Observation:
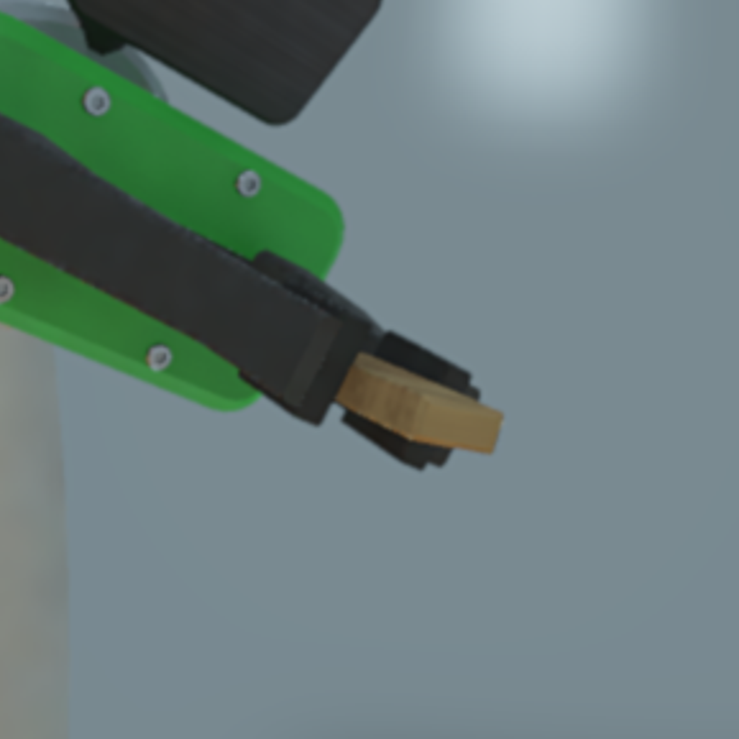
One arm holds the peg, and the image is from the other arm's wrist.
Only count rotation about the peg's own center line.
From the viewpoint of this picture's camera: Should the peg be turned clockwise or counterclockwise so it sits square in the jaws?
Clockwise
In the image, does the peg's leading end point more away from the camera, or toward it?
Toward
